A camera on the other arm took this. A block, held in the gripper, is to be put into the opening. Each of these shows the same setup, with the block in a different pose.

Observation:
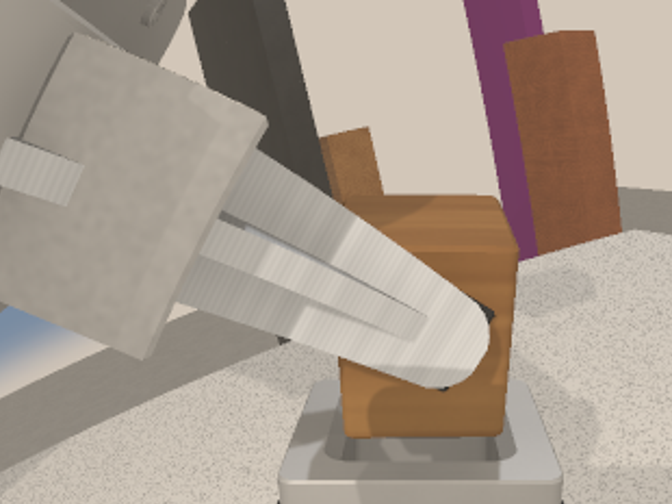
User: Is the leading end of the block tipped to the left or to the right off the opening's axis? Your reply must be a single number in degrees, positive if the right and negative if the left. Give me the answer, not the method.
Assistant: 0
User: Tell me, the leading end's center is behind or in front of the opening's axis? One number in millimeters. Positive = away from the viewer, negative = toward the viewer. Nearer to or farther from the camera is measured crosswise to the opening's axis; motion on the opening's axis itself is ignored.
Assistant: 0
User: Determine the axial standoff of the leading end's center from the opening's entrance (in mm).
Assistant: 4 mm

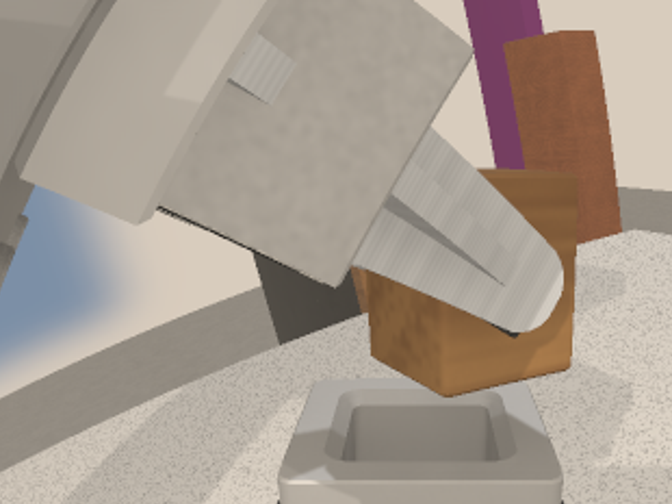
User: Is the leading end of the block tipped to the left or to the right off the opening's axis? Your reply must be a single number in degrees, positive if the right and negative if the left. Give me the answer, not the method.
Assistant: 2
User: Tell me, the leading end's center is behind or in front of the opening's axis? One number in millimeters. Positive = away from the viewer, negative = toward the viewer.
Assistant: 0
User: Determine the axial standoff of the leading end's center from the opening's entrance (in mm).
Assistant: 9 mm

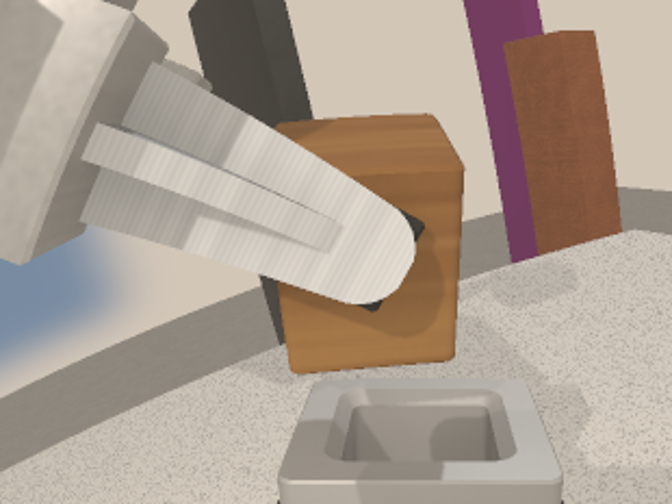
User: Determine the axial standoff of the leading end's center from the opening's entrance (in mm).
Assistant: 14 mm

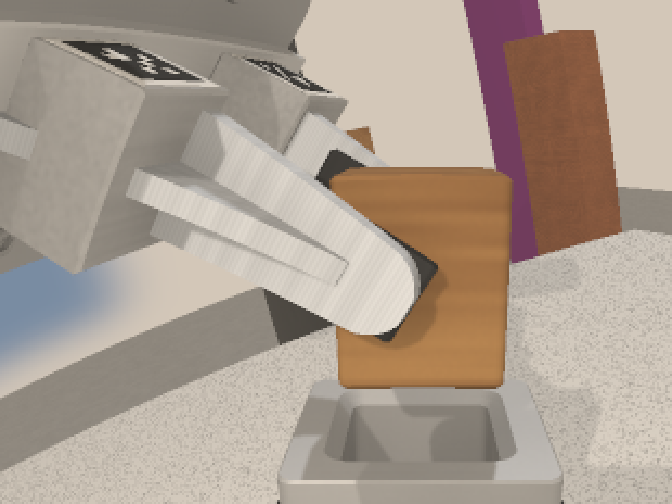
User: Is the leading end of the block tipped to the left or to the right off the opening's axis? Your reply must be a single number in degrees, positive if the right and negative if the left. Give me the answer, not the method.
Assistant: 0
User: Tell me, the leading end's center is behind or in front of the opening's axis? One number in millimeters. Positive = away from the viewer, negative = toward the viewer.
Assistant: 0
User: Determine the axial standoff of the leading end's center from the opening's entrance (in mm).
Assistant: 9 mm

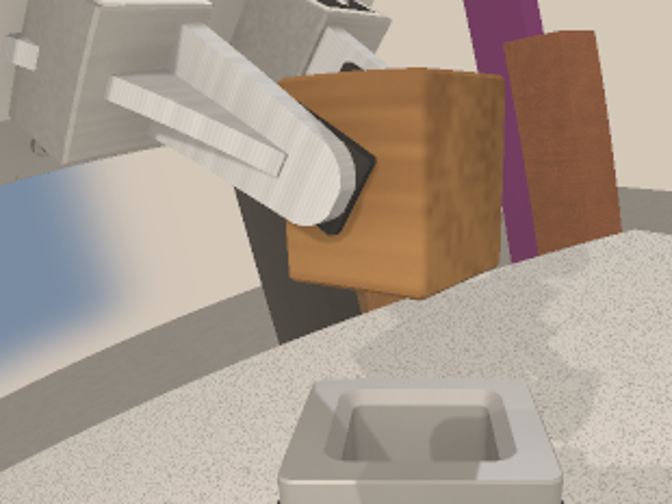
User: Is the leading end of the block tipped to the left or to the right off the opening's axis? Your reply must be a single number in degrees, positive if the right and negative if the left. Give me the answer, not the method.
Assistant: 0
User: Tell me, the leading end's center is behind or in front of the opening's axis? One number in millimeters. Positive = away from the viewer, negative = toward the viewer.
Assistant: 0
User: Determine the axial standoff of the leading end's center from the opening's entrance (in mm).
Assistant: 21 mm

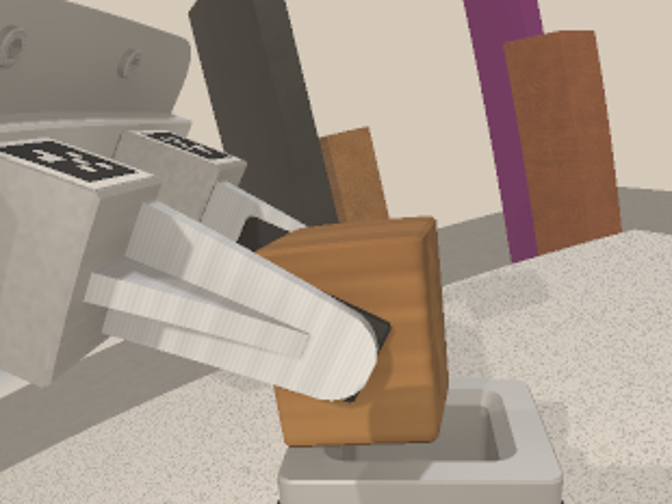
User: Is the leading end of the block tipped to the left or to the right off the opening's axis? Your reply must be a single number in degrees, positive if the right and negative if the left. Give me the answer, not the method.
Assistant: 5
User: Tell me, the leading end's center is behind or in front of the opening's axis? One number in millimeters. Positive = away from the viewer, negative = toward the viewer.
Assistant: 0
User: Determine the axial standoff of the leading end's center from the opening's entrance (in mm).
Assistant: 1 mm

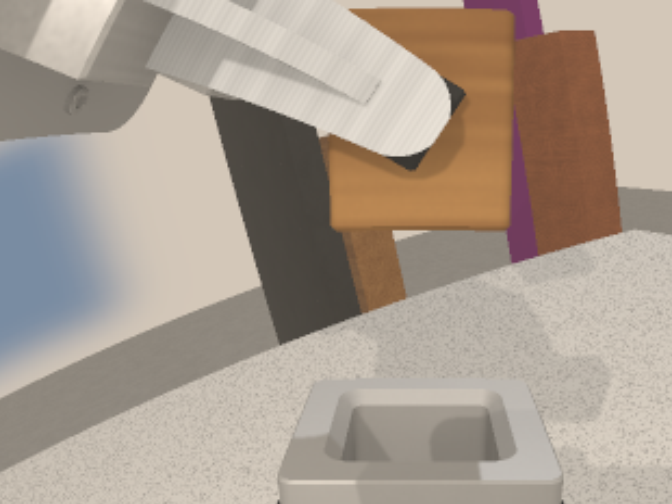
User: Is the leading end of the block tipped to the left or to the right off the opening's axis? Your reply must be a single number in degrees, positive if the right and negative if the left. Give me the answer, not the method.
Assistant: 0
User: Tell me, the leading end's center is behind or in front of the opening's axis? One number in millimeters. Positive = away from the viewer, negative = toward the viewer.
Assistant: 0
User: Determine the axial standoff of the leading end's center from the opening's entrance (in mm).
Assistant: 28 mm
